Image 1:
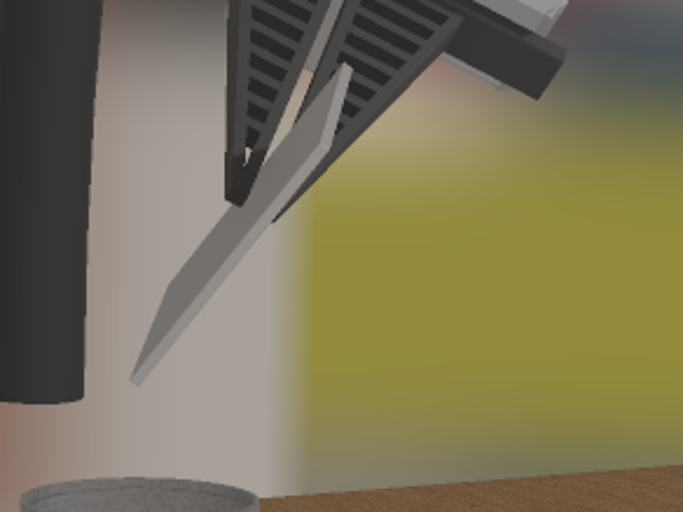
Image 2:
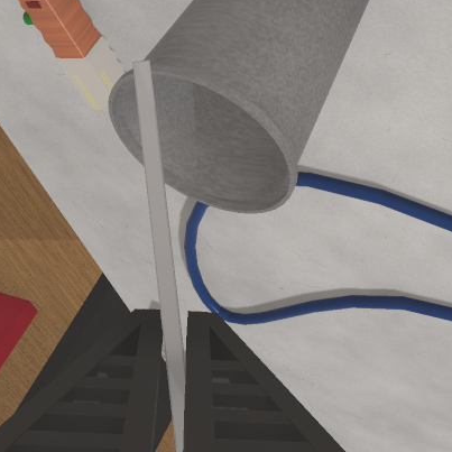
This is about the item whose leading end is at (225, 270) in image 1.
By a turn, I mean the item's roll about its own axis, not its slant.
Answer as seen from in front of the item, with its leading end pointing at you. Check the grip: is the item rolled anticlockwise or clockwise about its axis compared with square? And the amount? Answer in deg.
10.1° clockwise
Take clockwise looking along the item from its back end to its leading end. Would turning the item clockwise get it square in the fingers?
yes
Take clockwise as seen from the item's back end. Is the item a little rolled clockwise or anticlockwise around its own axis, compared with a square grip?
anticlockwise
